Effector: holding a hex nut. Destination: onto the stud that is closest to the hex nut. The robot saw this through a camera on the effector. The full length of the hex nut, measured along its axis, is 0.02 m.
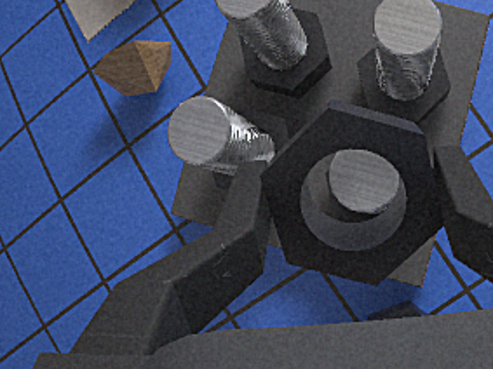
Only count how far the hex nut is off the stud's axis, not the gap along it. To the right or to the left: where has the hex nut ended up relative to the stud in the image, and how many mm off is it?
To the left, 2 mm

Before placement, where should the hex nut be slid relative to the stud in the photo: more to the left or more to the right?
It should be slid more to the right.

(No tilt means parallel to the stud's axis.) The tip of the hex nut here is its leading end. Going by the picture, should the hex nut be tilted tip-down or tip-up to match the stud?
tip-down

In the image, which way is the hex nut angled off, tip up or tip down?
Tip up

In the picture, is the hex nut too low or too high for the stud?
It's too low in the picture.

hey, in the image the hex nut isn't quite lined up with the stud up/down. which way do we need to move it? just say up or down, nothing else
up

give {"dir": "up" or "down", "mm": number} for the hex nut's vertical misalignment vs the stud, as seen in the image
{"dir": "down", "mm": 3}

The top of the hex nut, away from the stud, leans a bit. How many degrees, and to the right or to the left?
4° to the right

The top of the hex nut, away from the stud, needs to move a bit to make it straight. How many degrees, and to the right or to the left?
4° to the left
